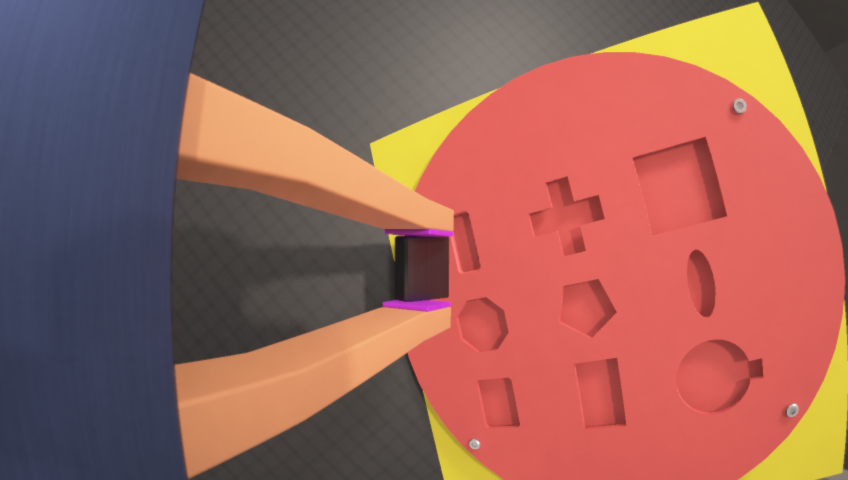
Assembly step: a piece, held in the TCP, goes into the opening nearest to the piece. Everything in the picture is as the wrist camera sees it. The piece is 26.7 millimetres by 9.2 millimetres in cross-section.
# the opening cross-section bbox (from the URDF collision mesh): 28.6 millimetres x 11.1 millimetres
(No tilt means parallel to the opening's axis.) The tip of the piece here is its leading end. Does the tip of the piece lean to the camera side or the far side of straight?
It leans to the camera side, by 19°.
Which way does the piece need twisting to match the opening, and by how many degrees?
Counterclockwise, 13°
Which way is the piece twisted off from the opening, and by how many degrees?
Clockwise, 13°
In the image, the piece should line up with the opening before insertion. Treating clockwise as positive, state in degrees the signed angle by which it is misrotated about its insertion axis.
+13°
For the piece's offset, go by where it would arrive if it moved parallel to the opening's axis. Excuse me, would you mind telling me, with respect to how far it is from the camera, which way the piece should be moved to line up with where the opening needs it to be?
Farther from the camera
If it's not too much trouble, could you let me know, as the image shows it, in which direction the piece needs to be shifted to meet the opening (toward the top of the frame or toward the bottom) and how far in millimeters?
Toward the top of the frame, 9.6 mm
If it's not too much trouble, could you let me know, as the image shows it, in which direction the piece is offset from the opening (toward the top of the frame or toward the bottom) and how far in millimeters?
Toward the bottom of the frame, 9.6 mm
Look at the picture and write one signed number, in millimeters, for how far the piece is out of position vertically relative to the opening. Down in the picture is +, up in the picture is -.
+9.6 mm
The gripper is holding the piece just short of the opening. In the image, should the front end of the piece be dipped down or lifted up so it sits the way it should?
up
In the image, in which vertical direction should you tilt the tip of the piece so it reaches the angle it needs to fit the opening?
Up
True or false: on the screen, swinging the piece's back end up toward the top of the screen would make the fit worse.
True
